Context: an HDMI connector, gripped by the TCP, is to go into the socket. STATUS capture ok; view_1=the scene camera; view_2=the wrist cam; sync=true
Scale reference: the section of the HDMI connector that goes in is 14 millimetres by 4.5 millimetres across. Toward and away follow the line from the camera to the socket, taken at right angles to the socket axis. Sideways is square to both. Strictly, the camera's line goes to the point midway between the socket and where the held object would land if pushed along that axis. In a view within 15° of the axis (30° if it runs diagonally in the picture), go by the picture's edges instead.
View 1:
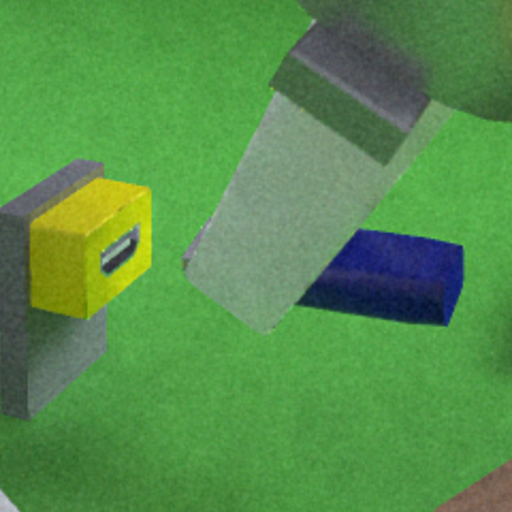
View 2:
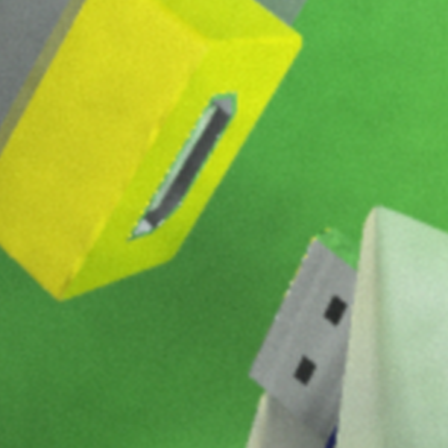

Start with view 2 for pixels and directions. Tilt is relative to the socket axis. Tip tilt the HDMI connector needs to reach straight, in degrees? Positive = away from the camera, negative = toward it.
-3°
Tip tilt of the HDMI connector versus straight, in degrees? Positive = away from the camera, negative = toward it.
+3°
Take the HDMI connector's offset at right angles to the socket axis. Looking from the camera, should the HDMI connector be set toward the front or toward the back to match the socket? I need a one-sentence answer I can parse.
It should be set toward the back.
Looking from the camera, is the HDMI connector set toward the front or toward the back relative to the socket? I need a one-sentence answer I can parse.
It is set toward the front.
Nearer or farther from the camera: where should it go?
farther
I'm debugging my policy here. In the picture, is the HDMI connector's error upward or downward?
Downward
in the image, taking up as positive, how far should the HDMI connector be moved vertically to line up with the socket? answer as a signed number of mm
+2.4 mm
